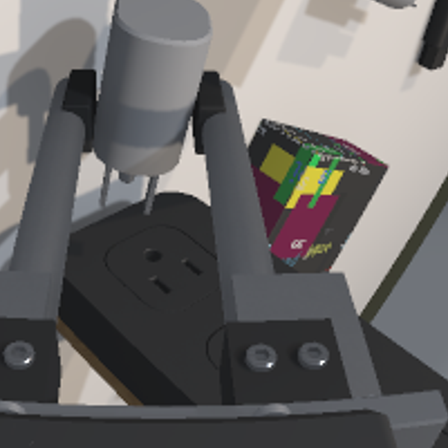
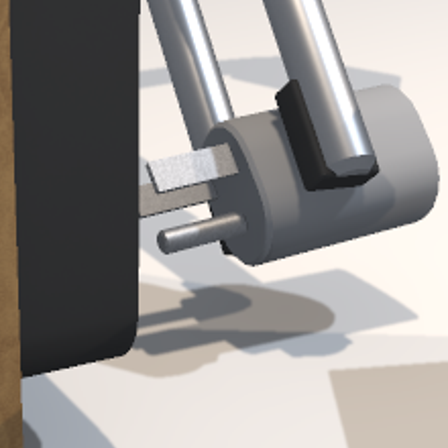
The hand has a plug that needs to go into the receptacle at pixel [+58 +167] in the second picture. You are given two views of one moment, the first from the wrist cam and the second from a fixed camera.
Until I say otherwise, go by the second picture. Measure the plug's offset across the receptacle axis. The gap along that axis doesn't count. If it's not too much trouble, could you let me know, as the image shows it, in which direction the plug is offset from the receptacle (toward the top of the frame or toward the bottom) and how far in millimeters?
Toward the bottom of the frame, 11.5 mm
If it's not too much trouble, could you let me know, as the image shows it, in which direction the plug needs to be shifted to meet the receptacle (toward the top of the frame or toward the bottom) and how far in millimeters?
Toward the top of the frame, 11.5 mm
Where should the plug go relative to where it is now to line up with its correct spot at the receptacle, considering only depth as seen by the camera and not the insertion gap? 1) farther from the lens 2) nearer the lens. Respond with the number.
2
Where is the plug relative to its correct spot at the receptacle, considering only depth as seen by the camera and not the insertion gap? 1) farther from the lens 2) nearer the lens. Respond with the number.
1
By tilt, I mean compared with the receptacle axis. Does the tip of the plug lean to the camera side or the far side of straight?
It leans to the far side, by 4°.
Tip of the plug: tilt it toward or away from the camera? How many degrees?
Toward, 4°
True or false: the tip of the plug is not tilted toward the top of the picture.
True
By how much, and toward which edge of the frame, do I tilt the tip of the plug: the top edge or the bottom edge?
4° toward the top edge
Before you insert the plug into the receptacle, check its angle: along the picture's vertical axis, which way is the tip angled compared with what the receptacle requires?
Down
